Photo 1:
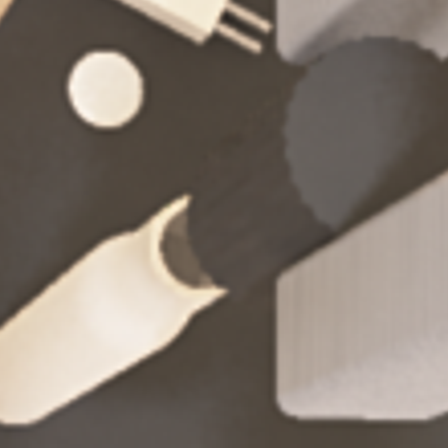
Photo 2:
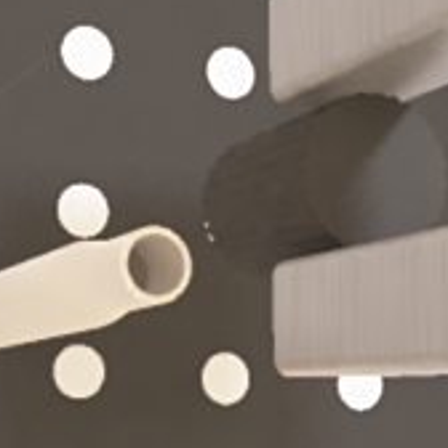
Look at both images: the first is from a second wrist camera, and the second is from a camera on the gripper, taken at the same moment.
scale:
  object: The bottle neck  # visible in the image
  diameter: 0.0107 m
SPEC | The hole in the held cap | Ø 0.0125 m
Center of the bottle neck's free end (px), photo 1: x=200, y=247
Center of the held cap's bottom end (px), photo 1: x=273, y=219
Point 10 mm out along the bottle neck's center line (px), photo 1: x=231, y=225
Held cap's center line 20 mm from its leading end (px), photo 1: x=365, y=155
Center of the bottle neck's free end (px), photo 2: x=156, y=264
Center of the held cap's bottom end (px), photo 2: x=266, y=207
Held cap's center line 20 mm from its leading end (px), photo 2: x=356, y=179
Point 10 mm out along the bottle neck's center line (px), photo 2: x=187, y=255
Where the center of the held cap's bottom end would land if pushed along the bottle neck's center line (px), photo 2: x=169, y=239
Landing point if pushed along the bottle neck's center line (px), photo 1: x=181, y=281
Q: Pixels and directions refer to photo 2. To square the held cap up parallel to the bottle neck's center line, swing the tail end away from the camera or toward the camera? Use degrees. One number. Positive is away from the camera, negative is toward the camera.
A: 1.5
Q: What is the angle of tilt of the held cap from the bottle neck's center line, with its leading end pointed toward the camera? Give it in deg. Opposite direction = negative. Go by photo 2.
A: -1.5
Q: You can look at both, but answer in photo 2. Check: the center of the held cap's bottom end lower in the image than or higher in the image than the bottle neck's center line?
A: Higher
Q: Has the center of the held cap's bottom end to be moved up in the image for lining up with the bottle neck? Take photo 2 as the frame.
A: No
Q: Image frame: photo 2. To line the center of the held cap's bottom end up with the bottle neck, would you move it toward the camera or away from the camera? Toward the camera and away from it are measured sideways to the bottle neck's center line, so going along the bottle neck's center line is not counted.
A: Toward
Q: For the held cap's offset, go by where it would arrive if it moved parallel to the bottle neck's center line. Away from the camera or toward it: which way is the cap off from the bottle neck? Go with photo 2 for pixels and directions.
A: away
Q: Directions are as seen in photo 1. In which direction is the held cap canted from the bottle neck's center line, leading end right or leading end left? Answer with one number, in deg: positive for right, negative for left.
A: -1.2
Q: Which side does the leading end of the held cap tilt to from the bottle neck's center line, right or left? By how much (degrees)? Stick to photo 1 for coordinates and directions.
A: Left, 1.2°
